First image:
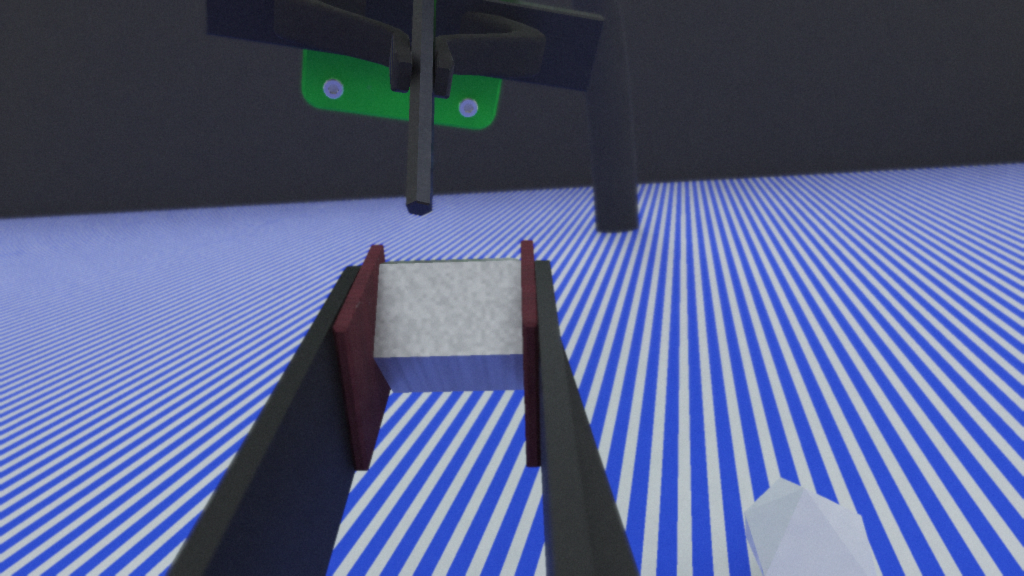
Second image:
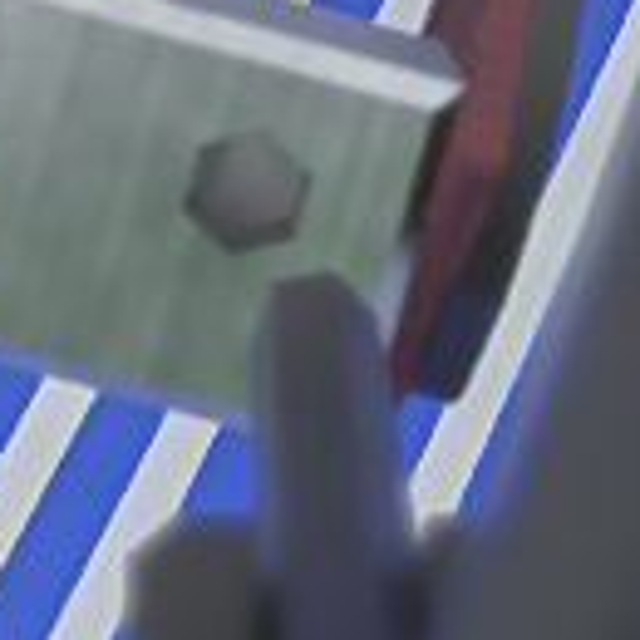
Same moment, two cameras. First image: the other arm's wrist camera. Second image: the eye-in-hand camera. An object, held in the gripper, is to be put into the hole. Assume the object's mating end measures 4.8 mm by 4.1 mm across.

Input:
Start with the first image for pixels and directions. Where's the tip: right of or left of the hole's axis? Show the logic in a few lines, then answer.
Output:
Tip at [419, 209], hole at [434, 275]
Gap along the axis ≈ 13.4 mm
Pushed straight in, it lands at [416, 281]
Its miss has a component of 18.3 px left
Scale that way ≈ 6.3 px/mm
Offset = 18.3 / 6.3 = 2.9 mm
So: left

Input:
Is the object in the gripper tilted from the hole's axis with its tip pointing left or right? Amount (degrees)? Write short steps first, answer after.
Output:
Tip at [419, 209]
30 mm back along its center line: [422, 74]
If it were straight, that would be at [424, 71]
The difference has a component of 2.0 px left
At about 5.41 px/mm, that's 2.0 / 5.41 = 0.4 mm
Its rear end leans asin(0.4 / 30) = 1° that way, so its tip points right
So: right, 1°

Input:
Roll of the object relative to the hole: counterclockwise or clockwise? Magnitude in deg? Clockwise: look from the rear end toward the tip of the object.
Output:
clockwise, 3°

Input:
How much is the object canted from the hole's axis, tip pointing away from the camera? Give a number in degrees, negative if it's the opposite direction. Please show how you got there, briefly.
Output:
Tip at [419, 209]
30 mm back along its center line: [422, 74]
If it were straight, that would be at [424, 71]
The difference has a component of 3.1 px away from the camera
At about 3.71 px/mm, that's 3.1 / 3.71 = 0.8 mm
Its rear end leans asin(0.8 / 30) = 2° that way, so its tip points towards the camera
So: -2

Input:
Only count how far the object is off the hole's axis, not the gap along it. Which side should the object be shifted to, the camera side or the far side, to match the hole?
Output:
The camera side, 2.3 mm.

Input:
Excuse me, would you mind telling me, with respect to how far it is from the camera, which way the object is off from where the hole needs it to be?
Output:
Too far from the camera
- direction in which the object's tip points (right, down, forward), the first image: [0.03, 0.89, -0.45]
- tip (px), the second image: [314, 327]
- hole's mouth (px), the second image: [247, 192]
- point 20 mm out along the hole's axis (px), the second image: [242, 293]
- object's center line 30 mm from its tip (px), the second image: [340, 605]
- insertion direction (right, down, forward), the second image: [0.01, -0.14, 0.99]
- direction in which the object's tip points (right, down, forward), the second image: [0.00, -0.17, 0.99]
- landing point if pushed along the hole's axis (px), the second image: [309, 255]

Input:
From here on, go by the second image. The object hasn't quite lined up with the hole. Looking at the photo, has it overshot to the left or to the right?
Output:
It has overshot to the right.

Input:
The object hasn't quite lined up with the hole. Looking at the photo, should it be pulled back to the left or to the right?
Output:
It should be pulled back to the left.
